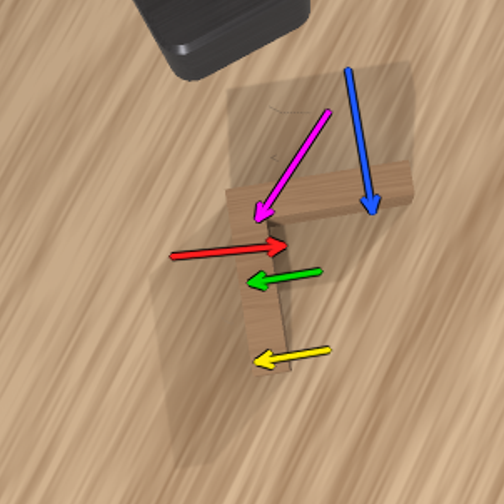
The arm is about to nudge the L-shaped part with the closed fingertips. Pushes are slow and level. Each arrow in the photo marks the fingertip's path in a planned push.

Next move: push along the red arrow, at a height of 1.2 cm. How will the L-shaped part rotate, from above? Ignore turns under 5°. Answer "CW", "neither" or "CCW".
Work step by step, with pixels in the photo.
The push goes from (172, 256) to (283, 245).
In the photo, it goes mostly right.
The center of mass is at (294, 242).
The push's line passes through the center of mass.
Pushing right, through the center of mass, slides it with almost no turn.
Answer: neither
